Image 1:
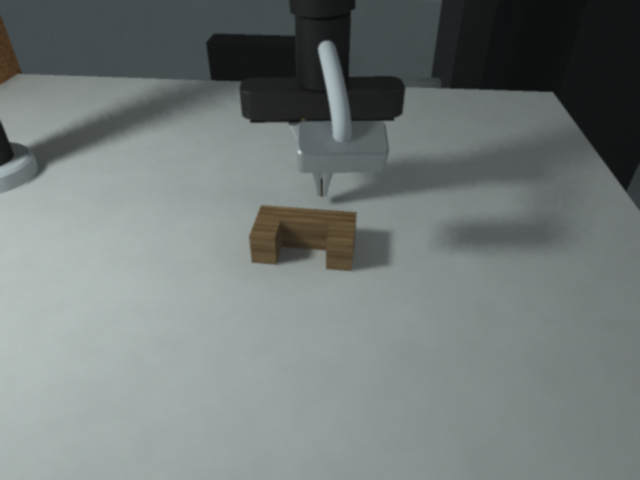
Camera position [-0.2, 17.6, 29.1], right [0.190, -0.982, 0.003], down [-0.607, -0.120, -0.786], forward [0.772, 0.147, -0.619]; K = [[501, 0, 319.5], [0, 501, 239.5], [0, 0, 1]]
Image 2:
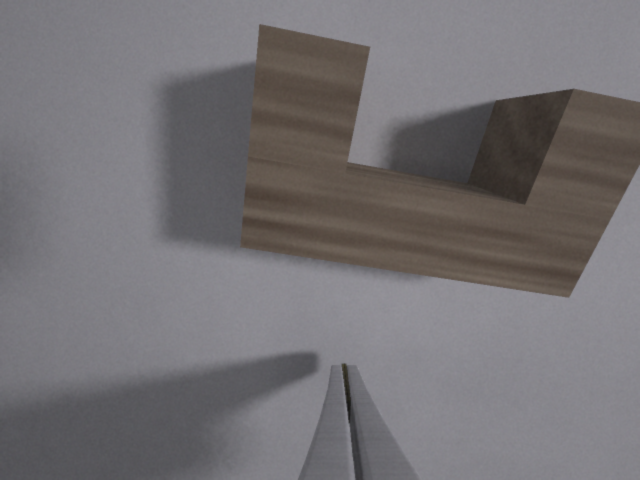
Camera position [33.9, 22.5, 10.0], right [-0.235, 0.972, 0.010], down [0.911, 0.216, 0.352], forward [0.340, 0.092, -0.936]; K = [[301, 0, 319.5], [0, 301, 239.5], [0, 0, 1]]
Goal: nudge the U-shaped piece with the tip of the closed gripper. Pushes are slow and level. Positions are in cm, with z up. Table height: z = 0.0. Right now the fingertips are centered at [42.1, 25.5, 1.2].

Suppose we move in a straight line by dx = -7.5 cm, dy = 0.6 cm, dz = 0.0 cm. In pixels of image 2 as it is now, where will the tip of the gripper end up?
[429, 182]

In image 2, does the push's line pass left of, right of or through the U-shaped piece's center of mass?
Right of it

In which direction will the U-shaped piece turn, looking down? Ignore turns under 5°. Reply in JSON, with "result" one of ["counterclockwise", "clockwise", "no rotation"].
{"result": "counterclockwise"}

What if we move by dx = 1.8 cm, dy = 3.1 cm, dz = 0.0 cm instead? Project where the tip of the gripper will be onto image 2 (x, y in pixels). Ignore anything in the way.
[405, 420]

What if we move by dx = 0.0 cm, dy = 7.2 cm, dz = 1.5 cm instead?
[545, 442]

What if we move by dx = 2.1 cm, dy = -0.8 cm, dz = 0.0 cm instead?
[310, 410]

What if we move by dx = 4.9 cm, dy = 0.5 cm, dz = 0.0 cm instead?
[325, 462]
